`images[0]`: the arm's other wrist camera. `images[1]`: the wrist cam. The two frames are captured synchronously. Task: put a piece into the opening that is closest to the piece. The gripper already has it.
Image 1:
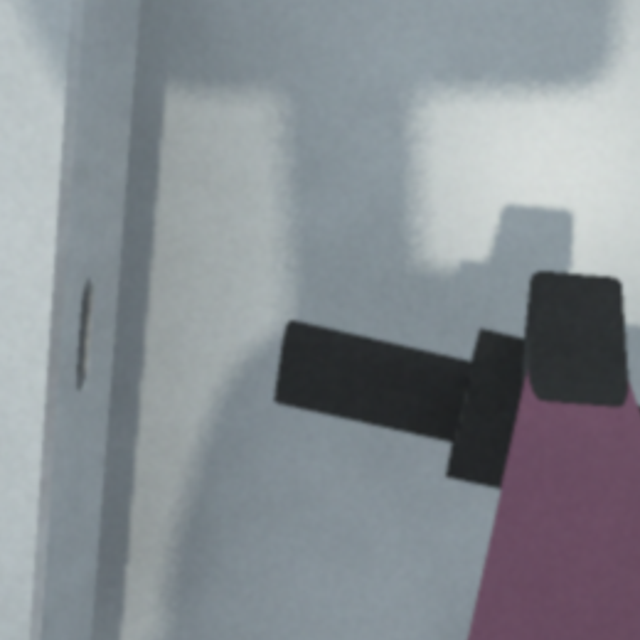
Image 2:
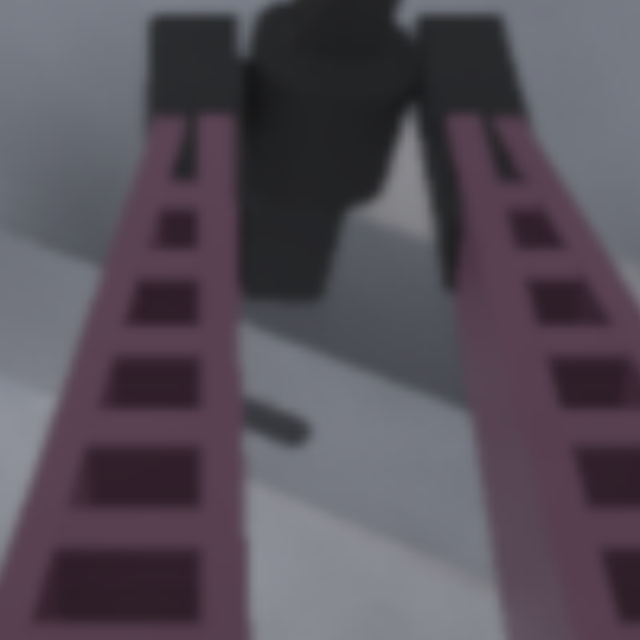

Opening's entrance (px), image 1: [85, 335]
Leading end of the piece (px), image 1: [280, 361]
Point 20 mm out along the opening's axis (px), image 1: [290, 362]
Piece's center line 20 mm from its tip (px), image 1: [477, 406]
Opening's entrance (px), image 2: [260, 416]
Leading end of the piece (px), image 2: [274, 290]
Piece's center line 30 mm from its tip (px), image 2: [330, 64]
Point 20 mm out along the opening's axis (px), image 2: [275, 282]
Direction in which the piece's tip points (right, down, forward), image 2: [-0.14, 0.80, 0.59]
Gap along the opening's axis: 1.91 cm
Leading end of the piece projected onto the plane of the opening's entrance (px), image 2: [260, 418]
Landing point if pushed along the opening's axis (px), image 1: [85, 335]

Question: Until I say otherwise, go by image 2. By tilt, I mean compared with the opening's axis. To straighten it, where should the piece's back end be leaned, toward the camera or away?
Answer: It should be leaned away from the camera.

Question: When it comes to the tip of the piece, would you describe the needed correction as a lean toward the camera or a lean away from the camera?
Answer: Toward

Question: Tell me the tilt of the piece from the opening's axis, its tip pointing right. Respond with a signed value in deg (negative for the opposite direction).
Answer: -5

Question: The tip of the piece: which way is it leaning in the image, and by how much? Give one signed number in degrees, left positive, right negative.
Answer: 5°

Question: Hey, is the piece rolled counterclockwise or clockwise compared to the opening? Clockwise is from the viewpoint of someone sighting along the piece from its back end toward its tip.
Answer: Counterclockwise

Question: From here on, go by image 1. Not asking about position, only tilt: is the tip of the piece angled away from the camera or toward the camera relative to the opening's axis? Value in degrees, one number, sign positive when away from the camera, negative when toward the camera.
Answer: -1
